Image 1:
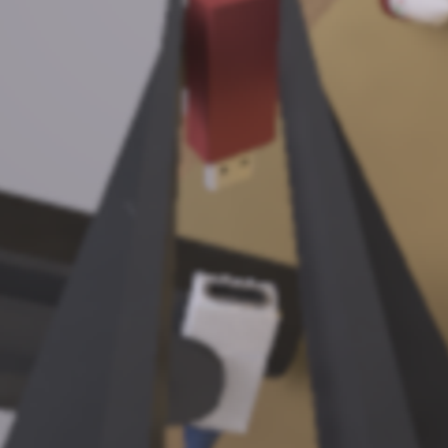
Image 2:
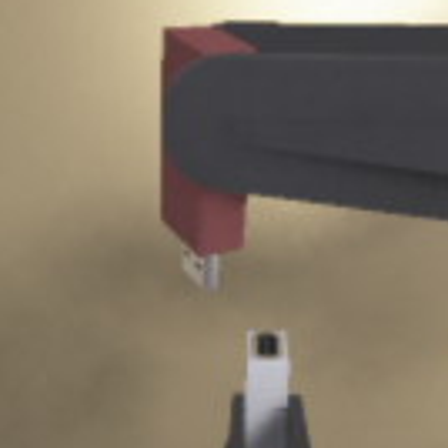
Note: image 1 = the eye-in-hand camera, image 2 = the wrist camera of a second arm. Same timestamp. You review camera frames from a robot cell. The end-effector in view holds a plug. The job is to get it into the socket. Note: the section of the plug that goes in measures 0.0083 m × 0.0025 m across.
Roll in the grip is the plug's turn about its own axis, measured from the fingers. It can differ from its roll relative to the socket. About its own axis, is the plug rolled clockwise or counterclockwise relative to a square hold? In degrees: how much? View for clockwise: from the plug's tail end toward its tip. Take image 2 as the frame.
Counterclockwise, 30°

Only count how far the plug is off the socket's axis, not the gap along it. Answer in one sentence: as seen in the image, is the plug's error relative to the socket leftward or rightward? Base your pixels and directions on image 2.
Its error is leftward.

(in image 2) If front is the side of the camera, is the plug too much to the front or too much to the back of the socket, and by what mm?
Too much to the front, 3.3 mm.

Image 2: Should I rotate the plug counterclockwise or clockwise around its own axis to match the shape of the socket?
Clockwise

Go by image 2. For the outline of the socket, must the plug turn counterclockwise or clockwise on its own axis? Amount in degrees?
Clockwise, 30°

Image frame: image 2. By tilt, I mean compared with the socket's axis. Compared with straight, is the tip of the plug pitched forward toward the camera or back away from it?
The tip is pitched back away from the camera.

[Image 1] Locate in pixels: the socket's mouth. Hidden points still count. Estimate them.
(237,293)

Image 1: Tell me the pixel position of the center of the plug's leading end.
(229,179)

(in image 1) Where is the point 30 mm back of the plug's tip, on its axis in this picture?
(233,9)

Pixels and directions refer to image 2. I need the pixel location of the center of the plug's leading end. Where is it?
(199,277)

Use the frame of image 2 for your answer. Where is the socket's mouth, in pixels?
(267,344)

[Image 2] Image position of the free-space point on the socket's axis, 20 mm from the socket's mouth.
(271,221)

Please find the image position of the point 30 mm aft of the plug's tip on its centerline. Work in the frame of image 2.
(206,67)

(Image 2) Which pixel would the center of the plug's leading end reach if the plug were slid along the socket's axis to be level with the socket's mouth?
(200,353)

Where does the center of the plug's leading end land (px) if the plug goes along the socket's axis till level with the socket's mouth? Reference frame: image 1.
(213,242)

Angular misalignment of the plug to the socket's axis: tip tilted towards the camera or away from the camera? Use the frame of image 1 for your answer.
Away

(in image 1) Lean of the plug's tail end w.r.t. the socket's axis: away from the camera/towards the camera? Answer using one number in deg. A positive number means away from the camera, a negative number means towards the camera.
-5
